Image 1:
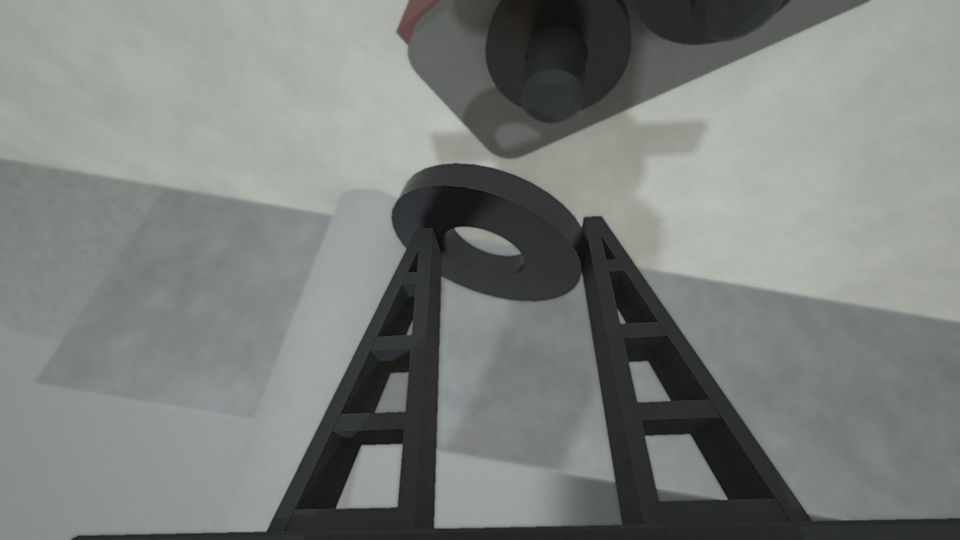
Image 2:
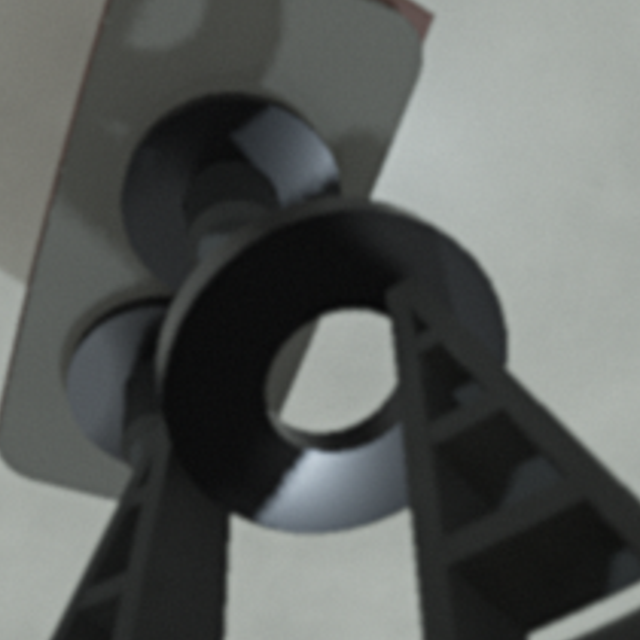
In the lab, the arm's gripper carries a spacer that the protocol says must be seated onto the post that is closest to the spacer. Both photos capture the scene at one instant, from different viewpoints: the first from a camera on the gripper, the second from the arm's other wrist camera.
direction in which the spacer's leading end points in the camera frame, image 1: [0.32, -0.84, 0.44]
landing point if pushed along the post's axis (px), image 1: [512, 99]
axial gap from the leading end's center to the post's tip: 41 mm
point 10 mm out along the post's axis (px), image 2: [240, 282]
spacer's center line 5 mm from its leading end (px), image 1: [483, 251]
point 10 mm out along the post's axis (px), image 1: [549, 131]
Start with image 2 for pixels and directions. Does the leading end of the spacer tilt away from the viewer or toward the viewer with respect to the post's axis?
away
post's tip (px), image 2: [237, 253]
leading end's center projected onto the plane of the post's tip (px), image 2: [291, 220]
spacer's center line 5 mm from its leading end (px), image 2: [343, 383]
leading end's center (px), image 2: [330, 364]
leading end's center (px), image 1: [491, 231]
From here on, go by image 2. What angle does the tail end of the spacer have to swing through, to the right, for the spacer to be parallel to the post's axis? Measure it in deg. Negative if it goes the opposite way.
-9
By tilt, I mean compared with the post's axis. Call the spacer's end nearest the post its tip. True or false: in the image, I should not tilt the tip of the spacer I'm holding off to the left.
True
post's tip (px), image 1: [551, 103]
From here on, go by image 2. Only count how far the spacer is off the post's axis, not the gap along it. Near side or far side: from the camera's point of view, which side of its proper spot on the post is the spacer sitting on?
Near side
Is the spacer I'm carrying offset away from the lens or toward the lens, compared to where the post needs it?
It's offset toward the lens.
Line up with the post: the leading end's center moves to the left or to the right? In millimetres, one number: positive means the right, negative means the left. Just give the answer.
-9
